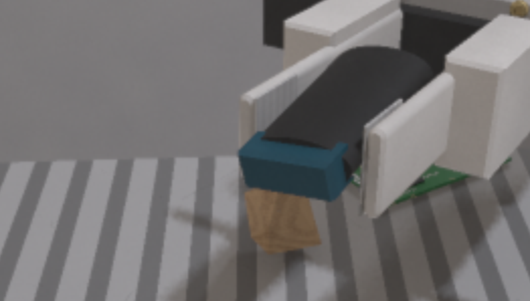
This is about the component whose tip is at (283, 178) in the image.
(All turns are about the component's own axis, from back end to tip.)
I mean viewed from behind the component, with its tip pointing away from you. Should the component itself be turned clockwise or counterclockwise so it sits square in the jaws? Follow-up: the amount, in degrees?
counterclockwise, 8°
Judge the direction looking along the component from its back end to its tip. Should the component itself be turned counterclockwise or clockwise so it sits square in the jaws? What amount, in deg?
counterclockwise, 8°
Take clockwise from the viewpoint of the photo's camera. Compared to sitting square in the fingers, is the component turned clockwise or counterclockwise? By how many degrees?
counterclockwise, 8°
